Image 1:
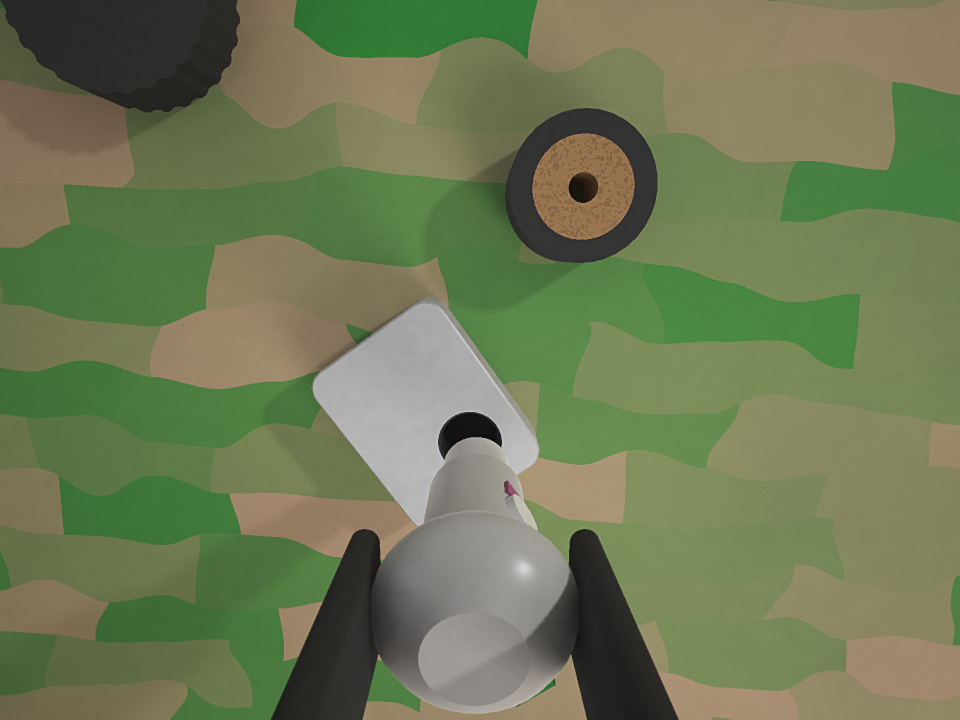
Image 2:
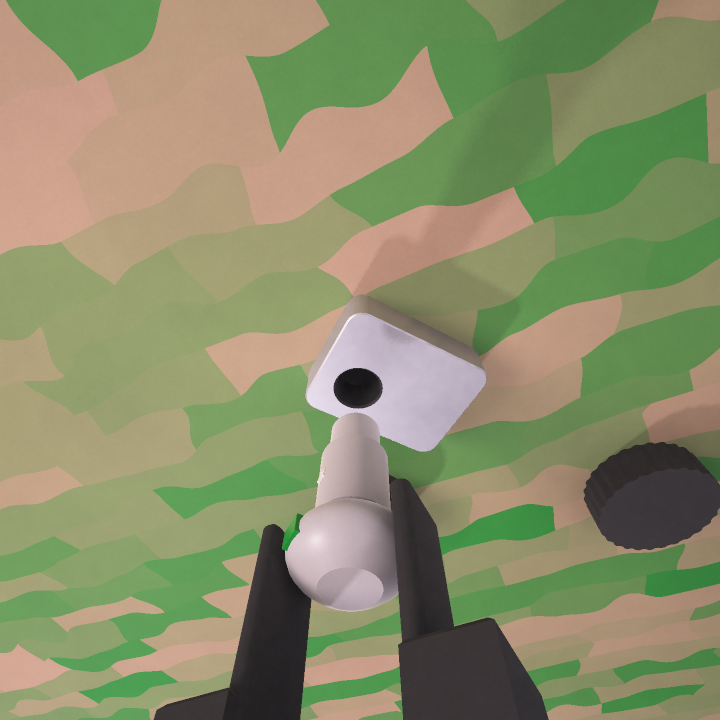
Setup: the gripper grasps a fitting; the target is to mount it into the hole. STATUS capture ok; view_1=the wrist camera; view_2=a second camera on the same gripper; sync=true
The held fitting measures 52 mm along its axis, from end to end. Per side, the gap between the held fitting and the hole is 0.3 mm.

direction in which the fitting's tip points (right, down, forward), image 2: [0.01, -0.47, 0.88]

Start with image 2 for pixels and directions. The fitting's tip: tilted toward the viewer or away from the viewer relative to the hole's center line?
away

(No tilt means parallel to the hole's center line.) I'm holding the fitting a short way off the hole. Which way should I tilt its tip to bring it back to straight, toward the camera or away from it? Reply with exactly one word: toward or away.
toward
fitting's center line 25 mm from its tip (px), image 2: (353, 492)
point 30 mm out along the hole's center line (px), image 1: (468, 496)
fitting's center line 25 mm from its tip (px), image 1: (475, 532)
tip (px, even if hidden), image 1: (476, 466)
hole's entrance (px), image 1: (470, 442)
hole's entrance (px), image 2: (358, 388)

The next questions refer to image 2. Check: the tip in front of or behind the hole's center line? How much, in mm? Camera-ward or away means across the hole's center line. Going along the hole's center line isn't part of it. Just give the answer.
2 mm behind

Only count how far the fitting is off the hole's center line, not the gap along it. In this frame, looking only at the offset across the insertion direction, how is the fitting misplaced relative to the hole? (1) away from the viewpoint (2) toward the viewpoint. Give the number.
1
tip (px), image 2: (355, 431)

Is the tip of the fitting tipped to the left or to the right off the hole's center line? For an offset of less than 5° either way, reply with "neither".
neither
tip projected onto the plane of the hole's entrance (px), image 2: (356, 394)
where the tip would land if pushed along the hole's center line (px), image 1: (476, 436)
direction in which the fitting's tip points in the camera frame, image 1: [0.01, -0.23, 0.97]

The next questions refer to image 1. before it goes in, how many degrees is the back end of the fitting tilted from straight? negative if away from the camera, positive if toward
-3°

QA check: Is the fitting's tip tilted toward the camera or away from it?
The tip is tilted 3° toward the camera.
